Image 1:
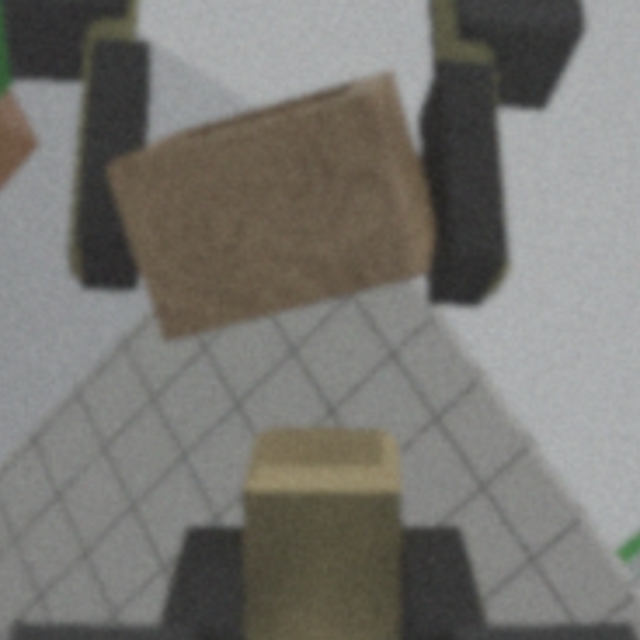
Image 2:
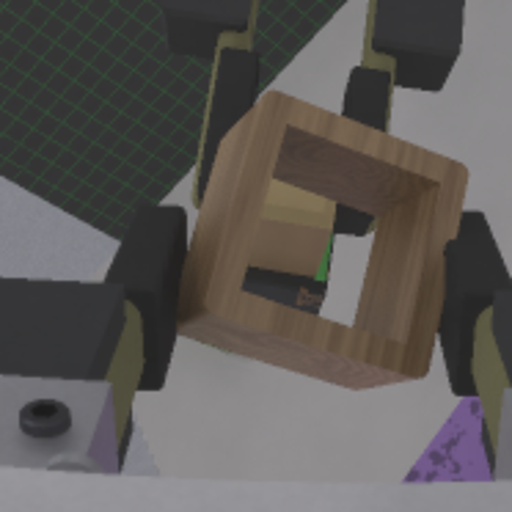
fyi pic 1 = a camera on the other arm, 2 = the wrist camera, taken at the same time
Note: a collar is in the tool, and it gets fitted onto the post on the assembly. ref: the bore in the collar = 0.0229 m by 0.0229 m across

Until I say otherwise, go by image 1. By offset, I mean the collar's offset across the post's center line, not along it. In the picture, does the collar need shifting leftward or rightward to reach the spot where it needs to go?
It needs shifting rightward.

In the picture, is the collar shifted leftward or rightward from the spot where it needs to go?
It's shifted leftward.

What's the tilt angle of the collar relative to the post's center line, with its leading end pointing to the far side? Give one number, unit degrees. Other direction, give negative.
-1

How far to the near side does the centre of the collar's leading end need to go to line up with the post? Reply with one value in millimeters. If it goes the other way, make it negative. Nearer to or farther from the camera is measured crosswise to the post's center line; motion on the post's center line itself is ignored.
19.3

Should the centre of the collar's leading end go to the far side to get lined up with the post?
No

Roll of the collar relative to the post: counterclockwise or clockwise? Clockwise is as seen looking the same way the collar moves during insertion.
Clockwise

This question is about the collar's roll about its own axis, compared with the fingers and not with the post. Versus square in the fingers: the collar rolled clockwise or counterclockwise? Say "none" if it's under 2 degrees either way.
Clockwise

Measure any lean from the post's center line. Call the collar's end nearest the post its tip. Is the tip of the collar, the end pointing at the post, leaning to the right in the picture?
Yes
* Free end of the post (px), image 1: (324, 446)
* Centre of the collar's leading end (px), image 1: (309, 278)
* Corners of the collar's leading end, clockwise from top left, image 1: (215, 280), (438, 221), (427, 276), (160, 345)
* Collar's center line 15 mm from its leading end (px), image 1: (273, 159)
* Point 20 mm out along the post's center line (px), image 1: (323, 266)
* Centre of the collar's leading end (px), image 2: (291, 263)
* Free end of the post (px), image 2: (291, 170)
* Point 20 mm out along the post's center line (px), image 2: (299, 126)
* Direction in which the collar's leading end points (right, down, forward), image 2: [-0.38, 0.34, 0.86]
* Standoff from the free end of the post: 14.5 mm
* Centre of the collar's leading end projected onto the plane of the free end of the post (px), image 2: (286, 285)
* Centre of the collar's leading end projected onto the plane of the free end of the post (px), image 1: (310, 394)
